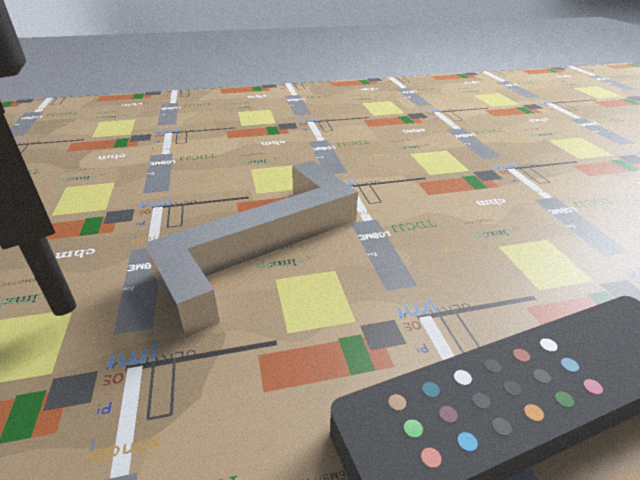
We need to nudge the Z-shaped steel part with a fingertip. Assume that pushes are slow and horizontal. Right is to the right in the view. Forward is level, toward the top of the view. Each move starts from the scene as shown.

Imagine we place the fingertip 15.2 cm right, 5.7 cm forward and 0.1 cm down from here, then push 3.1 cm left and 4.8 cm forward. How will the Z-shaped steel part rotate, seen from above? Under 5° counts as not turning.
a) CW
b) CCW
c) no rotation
b

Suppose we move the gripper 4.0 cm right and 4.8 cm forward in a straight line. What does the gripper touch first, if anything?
The Z-shaped steel part

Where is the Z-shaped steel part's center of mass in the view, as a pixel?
[262, 230]

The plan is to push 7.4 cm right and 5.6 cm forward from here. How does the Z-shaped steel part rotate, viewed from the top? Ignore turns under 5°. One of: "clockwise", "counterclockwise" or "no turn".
no turn

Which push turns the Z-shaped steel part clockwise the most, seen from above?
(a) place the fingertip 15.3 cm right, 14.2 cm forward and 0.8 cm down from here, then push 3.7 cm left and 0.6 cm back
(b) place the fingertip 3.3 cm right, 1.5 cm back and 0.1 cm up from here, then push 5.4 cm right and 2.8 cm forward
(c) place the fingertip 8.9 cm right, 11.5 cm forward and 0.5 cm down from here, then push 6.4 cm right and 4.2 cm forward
(c)

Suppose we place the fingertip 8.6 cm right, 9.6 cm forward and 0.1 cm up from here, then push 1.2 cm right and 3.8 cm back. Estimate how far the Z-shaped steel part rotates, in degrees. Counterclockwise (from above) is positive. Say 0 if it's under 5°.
0
